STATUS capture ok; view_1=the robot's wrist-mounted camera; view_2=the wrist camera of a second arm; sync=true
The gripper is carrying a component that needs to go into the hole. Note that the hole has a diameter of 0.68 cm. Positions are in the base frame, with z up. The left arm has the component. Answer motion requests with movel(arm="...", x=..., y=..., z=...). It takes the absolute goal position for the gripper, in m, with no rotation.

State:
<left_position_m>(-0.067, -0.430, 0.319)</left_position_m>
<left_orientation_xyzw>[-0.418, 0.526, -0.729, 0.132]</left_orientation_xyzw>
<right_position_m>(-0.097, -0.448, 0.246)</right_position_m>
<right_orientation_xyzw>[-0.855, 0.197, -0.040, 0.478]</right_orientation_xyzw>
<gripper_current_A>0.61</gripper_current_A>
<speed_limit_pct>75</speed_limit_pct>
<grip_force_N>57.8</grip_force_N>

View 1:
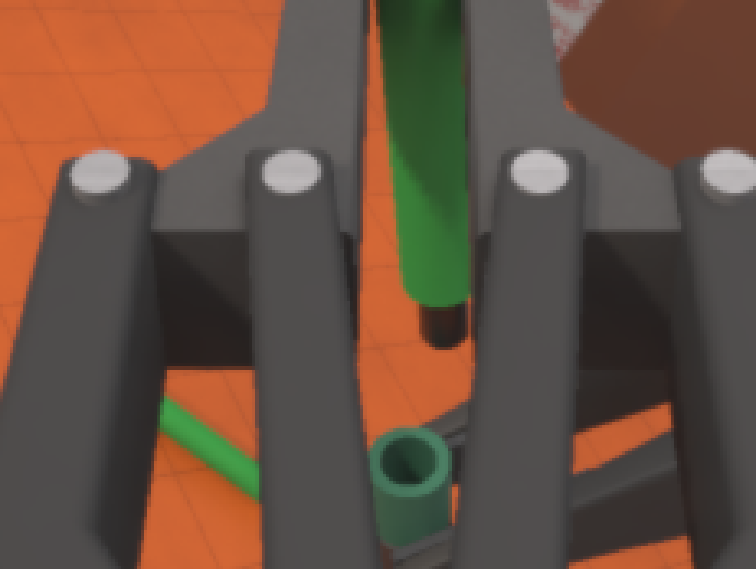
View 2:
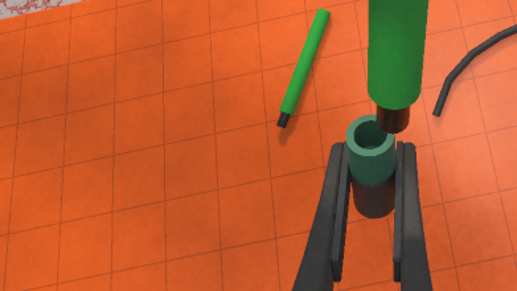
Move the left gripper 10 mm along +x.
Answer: movel(arm="left", x=-0.057, y=-0.430, z=0.319)
